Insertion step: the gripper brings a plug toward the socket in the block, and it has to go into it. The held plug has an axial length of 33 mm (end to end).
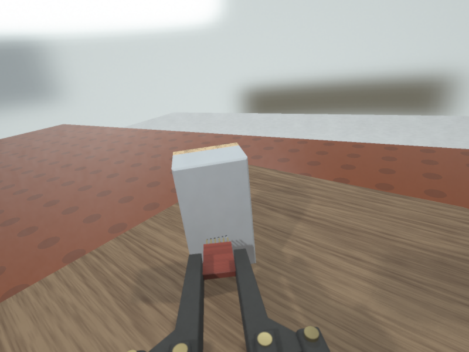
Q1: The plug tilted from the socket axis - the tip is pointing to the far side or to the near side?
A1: far side

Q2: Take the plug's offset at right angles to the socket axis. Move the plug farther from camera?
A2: Yes

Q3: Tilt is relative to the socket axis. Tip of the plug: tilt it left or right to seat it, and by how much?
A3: Left by 4°

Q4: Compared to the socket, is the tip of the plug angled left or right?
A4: Right.

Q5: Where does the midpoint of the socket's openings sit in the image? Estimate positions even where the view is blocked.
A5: [216, 238]

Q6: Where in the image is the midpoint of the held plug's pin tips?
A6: [217, 239]

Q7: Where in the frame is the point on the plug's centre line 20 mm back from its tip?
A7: [218, 259]

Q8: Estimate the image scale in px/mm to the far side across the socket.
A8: 1.2

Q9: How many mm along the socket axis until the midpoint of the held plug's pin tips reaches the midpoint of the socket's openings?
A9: 10 mm

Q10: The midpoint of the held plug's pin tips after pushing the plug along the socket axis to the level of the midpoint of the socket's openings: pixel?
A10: [215, 229]

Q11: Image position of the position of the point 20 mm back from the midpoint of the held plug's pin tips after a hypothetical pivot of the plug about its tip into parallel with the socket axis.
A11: [221, 261]
